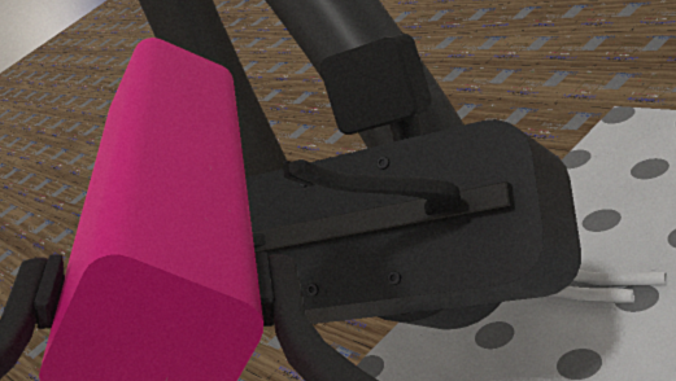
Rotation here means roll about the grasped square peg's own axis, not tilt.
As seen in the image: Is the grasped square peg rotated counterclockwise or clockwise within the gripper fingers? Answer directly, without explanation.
Clockwise

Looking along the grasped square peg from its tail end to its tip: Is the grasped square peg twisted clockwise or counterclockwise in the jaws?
Clockwise

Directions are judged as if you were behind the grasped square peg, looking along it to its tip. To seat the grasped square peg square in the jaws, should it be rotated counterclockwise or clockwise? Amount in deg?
Counterclockwise, 25 degrees

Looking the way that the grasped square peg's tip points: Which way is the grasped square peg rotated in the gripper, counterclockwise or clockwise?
Clockwise
